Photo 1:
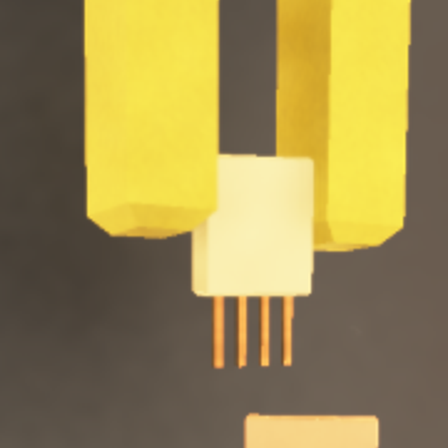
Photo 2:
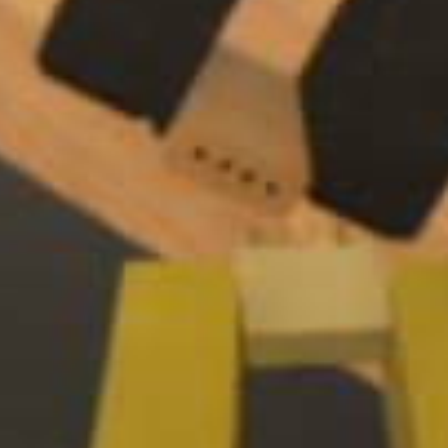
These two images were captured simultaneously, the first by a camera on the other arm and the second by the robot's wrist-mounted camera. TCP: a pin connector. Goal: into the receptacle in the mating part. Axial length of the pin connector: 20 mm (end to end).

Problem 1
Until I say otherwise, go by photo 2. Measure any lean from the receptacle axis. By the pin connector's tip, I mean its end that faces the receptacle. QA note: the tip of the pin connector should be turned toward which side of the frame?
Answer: Right
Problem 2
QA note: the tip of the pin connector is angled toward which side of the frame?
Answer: Left
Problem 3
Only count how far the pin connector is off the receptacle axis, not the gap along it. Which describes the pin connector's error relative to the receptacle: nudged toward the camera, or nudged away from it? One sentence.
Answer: It's nudged away from the camera.
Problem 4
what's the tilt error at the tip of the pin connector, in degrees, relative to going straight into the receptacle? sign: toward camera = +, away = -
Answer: -3°
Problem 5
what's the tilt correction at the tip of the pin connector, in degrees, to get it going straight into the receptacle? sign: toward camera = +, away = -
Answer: +3°
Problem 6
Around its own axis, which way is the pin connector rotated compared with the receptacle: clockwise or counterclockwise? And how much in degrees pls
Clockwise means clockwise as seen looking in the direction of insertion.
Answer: counterclockwise, 29°
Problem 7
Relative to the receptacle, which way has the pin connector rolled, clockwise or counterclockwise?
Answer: counterclockwise
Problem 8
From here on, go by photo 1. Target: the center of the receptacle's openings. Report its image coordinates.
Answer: [312, 418]
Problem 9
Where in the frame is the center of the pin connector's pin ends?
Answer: [252, 365]
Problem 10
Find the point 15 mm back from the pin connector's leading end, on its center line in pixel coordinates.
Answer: [253, 208]
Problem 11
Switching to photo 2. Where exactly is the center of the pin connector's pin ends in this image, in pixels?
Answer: [296, 226]
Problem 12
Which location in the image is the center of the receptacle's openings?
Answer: [236, 173]
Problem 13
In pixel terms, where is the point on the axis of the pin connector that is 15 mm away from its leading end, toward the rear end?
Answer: [312, 314]
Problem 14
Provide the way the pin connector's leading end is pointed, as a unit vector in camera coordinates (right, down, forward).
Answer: [-0.06, -0.31, 0.95]
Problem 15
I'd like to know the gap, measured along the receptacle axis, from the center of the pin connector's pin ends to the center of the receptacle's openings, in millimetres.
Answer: 5.1 mm
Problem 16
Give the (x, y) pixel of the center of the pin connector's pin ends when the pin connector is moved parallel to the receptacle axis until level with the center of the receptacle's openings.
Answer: [293, 198]
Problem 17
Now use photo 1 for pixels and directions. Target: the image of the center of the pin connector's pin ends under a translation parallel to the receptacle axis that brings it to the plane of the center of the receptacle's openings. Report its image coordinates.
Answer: [251, 417]
